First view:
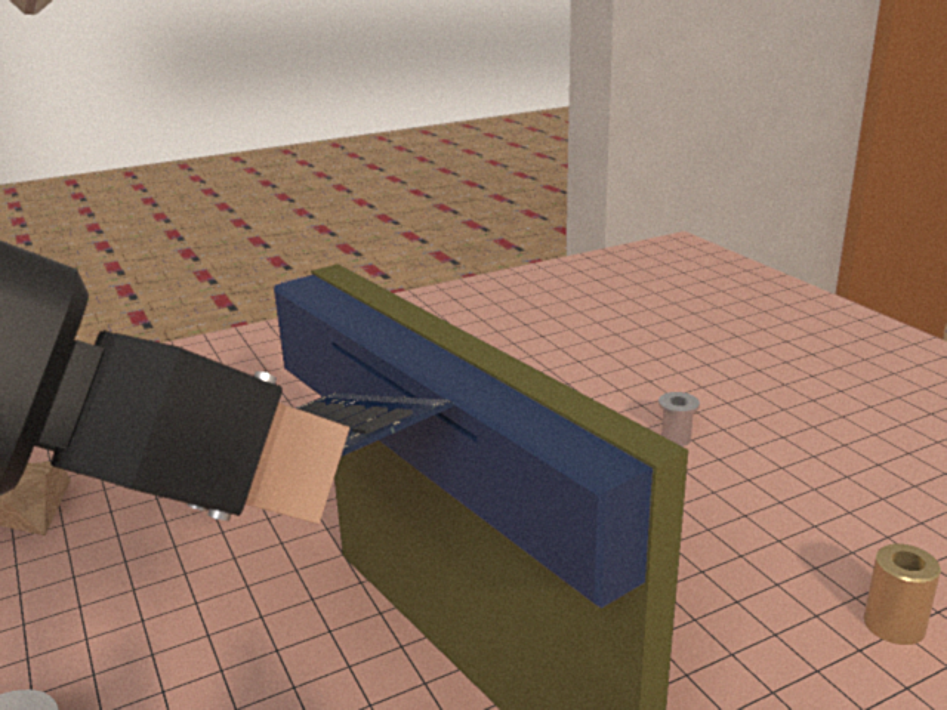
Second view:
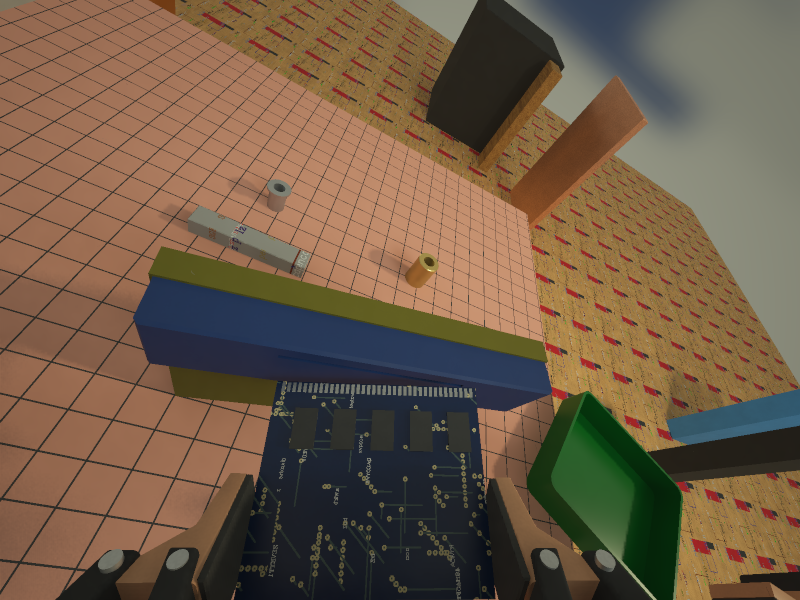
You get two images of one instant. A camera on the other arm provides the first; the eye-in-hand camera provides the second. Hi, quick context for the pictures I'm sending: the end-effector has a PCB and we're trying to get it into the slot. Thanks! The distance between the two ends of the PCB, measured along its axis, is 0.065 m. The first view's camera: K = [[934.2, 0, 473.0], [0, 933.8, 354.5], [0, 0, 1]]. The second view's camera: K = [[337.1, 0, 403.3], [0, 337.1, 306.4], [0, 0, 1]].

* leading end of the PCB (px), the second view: (378, 384)
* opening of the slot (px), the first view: (397, 387)
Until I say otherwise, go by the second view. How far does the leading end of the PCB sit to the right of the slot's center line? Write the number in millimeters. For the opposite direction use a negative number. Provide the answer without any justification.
-0.8
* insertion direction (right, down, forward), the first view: [0.80, -0.28, 0.53]
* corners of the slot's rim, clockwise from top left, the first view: (333, 341), (474, 434), (474, 442), (333, 348)
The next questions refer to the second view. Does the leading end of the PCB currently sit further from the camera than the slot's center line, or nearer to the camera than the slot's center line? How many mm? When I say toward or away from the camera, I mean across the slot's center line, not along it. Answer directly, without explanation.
further, 2.1 mm
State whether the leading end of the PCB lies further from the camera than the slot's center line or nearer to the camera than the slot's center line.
further
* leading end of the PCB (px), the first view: (386, 398)
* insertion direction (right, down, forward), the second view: [-0.02, -0.84, 0.54]
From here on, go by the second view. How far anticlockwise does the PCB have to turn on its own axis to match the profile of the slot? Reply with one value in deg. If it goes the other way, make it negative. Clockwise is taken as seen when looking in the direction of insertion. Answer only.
-22
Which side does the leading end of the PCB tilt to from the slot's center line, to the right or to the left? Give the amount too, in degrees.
right, 1°
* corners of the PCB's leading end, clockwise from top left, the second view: (281, 381), (471, 387), (470, 388), (282, 382)
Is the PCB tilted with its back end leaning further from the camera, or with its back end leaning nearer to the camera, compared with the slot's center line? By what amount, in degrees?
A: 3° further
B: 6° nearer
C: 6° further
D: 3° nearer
A
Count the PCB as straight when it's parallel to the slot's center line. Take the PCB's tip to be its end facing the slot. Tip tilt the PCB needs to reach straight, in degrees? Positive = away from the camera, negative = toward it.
+3°
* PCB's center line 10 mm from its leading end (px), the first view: (356, 410)
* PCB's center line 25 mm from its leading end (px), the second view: (375, 454)
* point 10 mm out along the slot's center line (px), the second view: (380, 398)
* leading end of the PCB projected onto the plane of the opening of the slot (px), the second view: (378, 375)
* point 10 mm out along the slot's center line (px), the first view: (367, 397)
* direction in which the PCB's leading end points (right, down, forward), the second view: [0.01, -0.87, 0.50]
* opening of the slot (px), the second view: (380, 373)
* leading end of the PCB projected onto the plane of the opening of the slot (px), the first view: (397, 394)
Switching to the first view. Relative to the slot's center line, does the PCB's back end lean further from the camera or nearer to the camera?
further
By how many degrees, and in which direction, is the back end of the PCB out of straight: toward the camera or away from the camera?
2°, away from the camera
